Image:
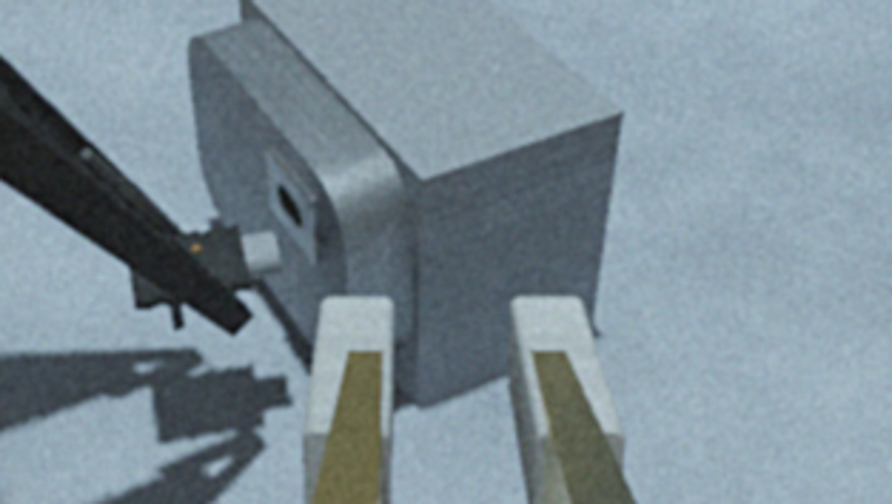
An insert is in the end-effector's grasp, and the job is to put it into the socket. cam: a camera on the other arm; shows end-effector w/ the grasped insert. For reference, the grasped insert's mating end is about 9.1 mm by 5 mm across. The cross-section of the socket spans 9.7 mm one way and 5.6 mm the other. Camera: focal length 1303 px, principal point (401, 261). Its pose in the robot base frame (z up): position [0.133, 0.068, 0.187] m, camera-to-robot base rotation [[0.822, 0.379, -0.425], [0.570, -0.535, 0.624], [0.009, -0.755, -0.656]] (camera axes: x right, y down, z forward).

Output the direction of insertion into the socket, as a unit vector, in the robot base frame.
[0.43, 0.90, 0.00]

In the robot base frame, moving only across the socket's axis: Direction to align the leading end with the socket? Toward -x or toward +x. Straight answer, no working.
-x

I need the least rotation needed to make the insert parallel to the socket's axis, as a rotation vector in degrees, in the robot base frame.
[-2, 1, 16]

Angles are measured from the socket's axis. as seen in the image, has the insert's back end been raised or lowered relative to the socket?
it's been raised.

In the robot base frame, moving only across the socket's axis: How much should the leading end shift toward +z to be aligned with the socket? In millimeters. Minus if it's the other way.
5.4

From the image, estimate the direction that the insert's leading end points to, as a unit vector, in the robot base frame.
[0.67, 0.74, 0.03]

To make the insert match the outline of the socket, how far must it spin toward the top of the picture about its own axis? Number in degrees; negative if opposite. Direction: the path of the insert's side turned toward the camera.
-2

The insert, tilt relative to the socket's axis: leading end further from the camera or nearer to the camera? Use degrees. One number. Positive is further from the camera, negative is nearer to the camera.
-14

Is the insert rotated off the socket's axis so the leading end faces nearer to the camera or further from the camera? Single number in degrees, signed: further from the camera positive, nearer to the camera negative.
-14
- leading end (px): (277, 251)
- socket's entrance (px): (289, 205)
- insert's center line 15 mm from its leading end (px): (193, 266)
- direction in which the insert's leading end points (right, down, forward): [0.97, -0.17, 0.16]
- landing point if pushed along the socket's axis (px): (301, 243)
